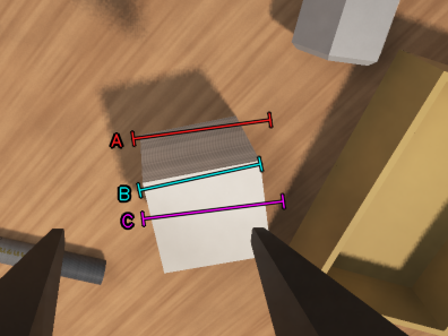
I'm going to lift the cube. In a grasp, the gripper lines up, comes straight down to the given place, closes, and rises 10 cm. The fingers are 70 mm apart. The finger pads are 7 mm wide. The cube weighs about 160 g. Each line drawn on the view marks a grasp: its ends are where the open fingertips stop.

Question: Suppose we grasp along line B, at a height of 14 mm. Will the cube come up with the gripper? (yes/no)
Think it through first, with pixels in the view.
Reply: Open fingertips: (139, 190) and (260, 164)
Way in: clear.
The fingers overlap it by 41 mm from their tips.
Width at the pads: 55 mm
Once gripped, the pads press on it head-on.
Weight: about 160 g
Center of mass: (201, 191), 1 mm horizontally from the middle of where it's gripped
The pads can hold that.
Answer: yes
